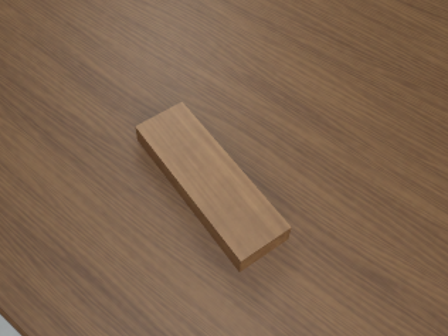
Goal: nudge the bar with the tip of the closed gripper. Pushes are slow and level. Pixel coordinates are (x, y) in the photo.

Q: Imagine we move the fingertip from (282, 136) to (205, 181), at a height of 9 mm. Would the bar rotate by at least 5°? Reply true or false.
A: false

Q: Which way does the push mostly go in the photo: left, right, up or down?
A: left
